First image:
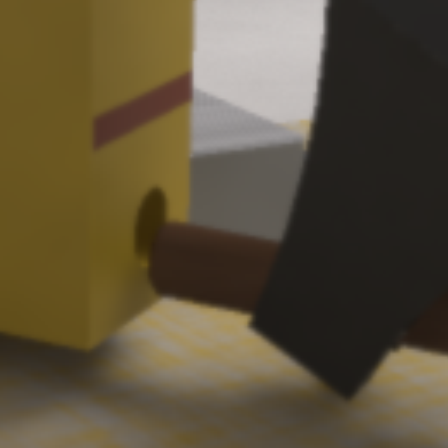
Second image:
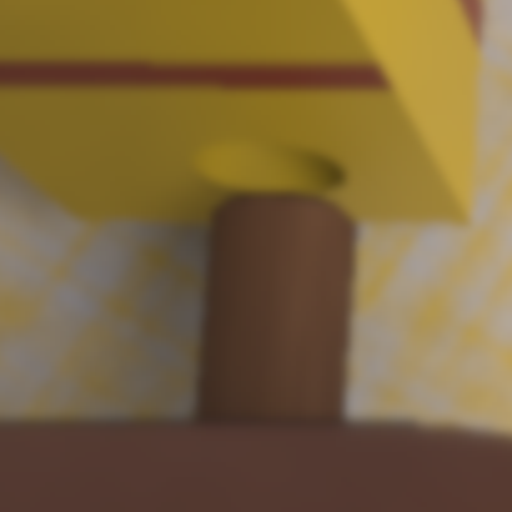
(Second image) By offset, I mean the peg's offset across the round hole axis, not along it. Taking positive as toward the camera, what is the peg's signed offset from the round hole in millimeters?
-3.2 mm
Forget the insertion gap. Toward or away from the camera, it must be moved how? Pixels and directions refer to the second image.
Toward the camera
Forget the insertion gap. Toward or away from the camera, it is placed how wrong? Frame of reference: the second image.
Too far away from the camera
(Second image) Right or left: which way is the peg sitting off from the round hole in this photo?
right
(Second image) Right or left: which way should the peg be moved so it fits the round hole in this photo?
left
